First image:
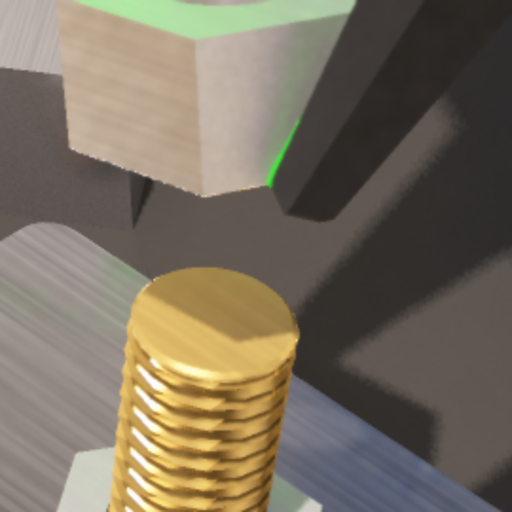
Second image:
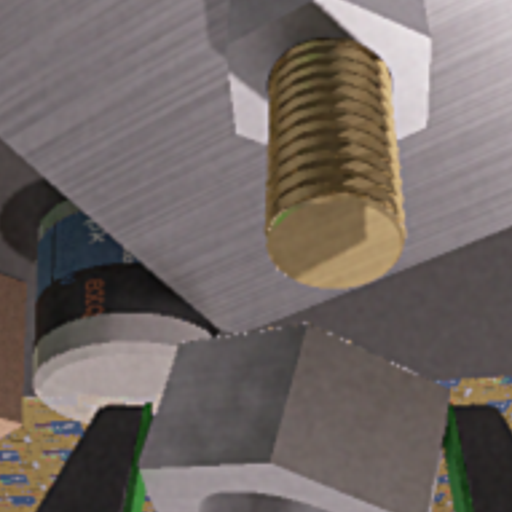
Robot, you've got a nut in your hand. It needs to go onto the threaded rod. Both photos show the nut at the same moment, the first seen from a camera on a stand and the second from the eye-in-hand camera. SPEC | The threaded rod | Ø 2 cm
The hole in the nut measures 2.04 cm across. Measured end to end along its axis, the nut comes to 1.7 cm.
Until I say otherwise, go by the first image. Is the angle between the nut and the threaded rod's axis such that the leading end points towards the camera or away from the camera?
towards
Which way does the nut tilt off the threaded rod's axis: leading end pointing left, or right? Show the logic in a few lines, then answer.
Leading end at (234, 119)
10 mm back along its center line: (230, 31)
If it were straight, that would be at (245, 41)
The difference has a component of 16.3 px left
At about 9.59 px/mm, that's 16.3 / 9.59 = 1.7 mm
Its tail end leans asin(1.7 / 10) = 10° that way, so its leading end points right
Final answer: right
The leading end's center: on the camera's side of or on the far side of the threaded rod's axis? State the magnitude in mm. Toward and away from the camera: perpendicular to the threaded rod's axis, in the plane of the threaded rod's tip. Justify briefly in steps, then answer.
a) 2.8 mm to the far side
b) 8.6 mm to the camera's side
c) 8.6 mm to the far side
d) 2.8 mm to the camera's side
The first image: leading end at (234, 119), threaded rod at (215, 318)
The second image: leading end at (316, 402), threaded rod at (335, 247)
Let g be the gap along the axis, d the offset away from the first image's camera, and s the offset to the right in the first image
s ≈ -0.9 mm
In the first image it looks 21.2 mm out along the axis: 0.76 g + 0.65 d = 21.2
In the second image it looks 18.9 mm out along the axis: 0.75 g - 0.28 d - 0.6 s = 18.9
Solving: g = 25.5 mm, d = 2.8 mm
Final answer: a
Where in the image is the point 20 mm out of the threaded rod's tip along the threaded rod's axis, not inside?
(234, 178)
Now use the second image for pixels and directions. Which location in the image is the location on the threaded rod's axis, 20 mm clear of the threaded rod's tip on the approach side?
(339, 366)
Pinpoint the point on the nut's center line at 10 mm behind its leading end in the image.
(297, 475)
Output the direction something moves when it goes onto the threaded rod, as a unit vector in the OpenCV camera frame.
[0.00, -0.75, 0.66]
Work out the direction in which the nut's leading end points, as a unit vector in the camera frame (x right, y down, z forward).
[0.23, -0.79, 0.57]
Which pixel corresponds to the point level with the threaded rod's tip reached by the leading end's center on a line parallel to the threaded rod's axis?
(314, 246)
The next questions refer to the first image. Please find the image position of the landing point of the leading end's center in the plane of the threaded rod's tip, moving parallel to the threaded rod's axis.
(209, 302)
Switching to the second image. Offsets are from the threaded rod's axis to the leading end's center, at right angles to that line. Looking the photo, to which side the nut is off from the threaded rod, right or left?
Left
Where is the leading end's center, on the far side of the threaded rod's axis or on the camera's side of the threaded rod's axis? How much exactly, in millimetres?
camera's side, 0.3 mm
